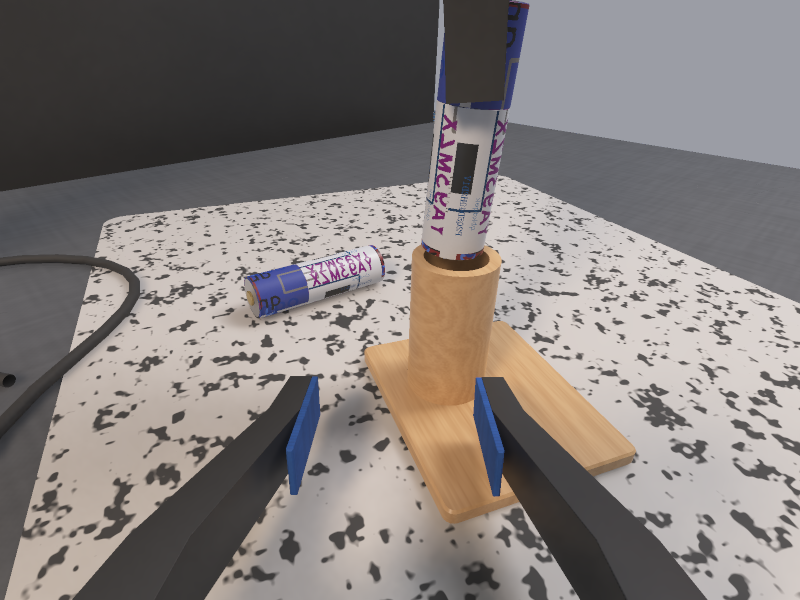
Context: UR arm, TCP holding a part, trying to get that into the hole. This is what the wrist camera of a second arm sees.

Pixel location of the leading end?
(452, 247)
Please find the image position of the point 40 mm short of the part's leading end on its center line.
(470, 122)
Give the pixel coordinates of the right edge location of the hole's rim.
(489, 258)
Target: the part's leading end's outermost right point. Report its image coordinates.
(483, 250)
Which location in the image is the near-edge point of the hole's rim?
(455, 270)
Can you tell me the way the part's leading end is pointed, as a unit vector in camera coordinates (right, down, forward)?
[-0.08, 0.85, 0.52]
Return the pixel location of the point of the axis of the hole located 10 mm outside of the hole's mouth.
(459, 227)
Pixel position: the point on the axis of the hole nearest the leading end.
(456, 251)
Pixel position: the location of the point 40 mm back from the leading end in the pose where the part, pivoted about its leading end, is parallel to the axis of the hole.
(462, 121)
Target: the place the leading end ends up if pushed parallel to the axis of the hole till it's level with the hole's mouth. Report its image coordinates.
(451, 251)
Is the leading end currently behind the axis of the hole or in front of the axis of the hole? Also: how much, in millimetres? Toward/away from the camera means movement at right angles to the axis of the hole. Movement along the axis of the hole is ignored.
behind, 3 mm
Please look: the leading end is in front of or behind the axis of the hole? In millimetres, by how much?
behind, 3 mm
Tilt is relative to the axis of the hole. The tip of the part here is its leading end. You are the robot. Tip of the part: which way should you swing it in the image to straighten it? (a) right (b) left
a
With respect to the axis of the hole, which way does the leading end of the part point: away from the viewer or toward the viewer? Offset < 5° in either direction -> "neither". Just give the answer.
neither
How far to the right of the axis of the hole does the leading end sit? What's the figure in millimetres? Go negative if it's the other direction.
-2
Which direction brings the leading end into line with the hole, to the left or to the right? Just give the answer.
right
